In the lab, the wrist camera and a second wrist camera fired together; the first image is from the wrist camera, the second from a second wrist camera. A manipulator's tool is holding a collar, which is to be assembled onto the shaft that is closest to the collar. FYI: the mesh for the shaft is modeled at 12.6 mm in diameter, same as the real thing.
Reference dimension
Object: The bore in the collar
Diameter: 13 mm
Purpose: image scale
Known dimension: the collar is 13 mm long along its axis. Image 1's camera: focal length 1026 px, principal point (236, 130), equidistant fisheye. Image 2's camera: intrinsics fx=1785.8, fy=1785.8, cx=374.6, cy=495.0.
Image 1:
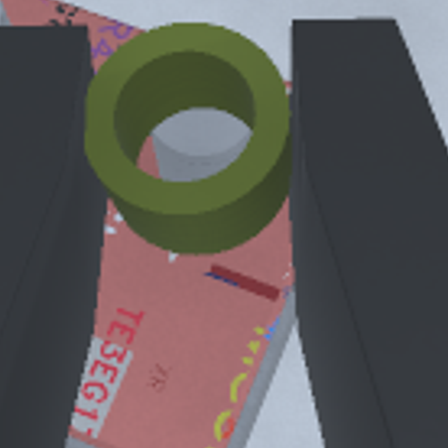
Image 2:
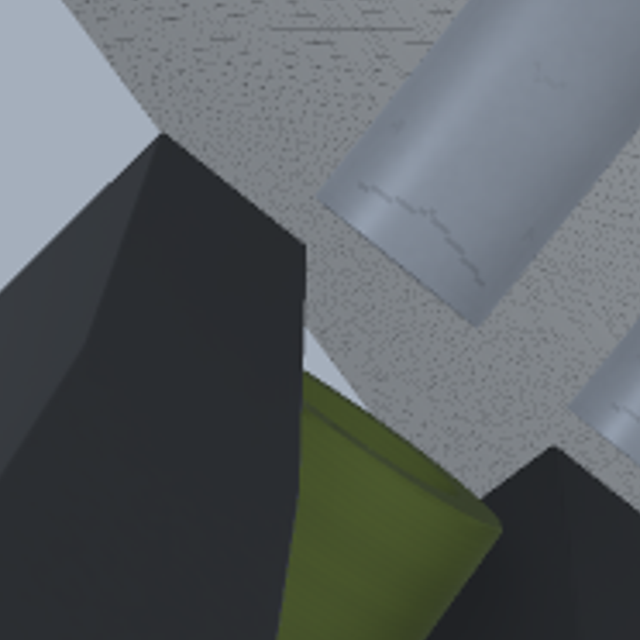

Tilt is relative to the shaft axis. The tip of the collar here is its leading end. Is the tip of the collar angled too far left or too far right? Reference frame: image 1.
Too far right
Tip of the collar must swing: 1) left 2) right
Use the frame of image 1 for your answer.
1
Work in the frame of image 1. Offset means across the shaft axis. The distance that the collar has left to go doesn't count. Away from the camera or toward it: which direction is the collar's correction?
Away from the camera.
